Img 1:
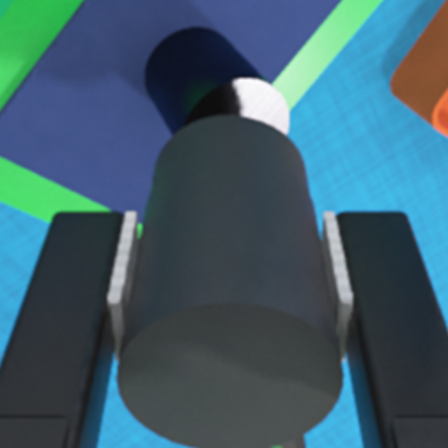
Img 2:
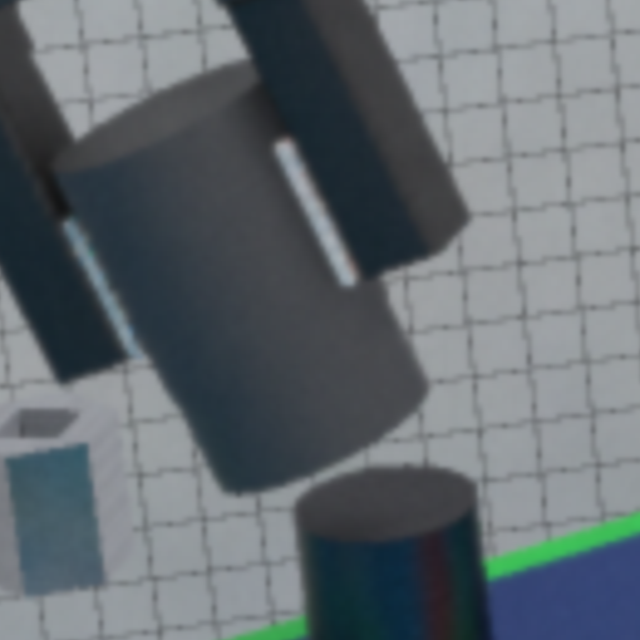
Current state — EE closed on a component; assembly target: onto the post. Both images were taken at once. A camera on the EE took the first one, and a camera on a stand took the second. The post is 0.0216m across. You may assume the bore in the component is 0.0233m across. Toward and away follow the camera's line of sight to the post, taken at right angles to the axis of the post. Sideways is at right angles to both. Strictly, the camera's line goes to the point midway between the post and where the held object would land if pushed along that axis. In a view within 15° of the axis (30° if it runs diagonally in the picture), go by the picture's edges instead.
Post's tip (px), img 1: [236, 131]
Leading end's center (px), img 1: [230, 179]
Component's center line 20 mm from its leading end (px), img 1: [230, 258]
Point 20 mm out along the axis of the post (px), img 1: [280, 189]
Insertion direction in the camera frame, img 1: [-0.35, -0.45, 0.82]
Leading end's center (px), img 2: [325, 437]
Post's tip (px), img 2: [385, 502]
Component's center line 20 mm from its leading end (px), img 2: [249, 285]
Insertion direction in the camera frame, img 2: [0.08, 0.94, 0.33]
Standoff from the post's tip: 9 mm
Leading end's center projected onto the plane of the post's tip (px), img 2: [334, 512]
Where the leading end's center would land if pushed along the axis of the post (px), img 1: [212, 152]
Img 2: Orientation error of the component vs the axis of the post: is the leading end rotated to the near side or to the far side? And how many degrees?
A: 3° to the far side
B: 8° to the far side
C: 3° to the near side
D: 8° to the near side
D
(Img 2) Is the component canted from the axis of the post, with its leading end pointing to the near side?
Yes
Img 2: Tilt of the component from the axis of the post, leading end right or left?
Right
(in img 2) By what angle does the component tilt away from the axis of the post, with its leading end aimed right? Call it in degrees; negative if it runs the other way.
19
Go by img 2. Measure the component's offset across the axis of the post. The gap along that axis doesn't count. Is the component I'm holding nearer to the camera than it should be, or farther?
It's nearer than it should be.
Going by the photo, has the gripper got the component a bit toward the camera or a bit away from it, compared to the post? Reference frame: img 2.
A bit toward the camera, 1 mm.
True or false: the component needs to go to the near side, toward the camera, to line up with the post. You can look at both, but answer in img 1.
True
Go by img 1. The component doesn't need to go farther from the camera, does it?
No, it doesn't.
